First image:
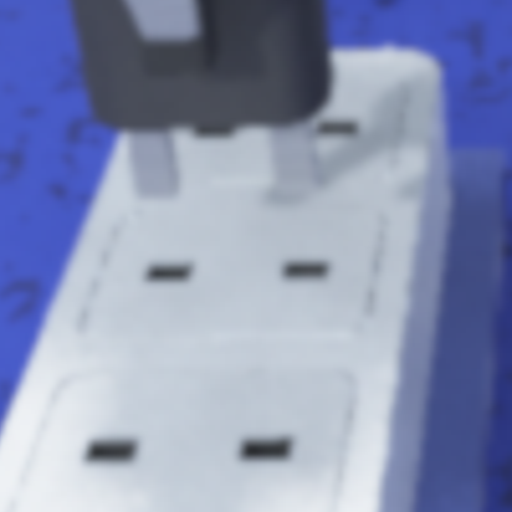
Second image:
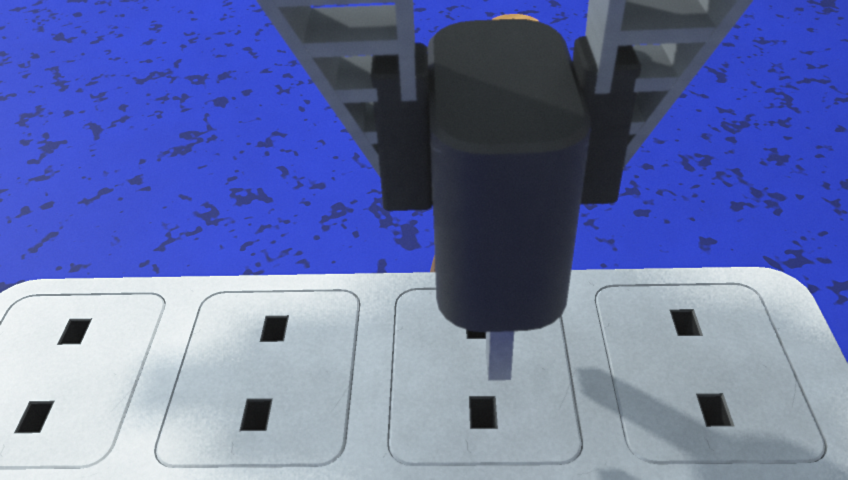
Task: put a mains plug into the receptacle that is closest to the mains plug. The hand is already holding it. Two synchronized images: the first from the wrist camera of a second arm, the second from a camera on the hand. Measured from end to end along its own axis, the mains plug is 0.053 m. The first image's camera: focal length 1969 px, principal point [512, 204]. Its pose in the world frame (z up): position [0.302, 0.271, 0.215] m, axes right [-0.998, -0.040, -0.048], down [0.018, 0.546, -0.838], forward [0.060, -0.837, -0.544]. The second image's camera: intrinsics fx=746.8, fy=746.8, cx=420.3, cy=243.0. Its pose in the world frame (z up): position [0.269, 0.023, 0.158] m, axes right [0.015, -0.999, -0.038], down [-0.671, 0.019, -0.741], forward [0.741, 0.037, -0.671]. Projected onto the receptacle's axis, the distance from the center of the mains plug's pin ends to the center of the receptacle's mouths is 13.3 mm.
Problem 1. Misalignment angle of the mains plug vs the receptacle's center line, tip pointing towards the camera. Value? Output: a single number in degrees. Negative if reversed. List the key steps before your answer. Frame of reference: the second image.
If it were straight, the mains plug would be seen about 42° from end-on
It's seen about 42° from end-on
Its top leans 42 - 42 = 0°
Answer: 0
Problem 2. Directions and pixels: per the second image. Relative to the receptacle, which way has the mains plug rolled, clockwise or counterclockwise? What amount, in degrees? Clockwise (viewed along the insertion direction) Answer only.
counterclockwise, 1 deg
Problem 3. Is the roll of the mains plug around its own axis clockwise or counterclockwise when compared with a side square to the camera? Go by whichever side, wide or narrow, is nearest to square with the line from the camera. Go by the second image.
counterclockwise
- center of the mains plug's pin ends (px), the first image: [228, 193]
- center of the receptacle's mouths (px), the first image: [237, 270]
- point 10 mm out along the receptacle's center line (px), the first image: [229, 218]
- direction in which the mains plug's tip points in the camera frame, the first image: [0.05, 0.84, 0.54]
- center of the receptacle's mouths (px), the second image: [480, 366]
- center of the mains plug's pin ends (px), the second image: [493, 321]
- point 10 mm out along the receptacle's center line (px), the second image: [481, 333]
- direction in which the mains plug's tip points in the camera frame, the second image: [0.04, 0.74, 0.67]
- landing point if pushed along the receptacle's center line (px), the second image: [491, 366]
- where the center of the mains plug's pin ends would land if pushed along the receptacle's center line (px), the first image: [239, 263]
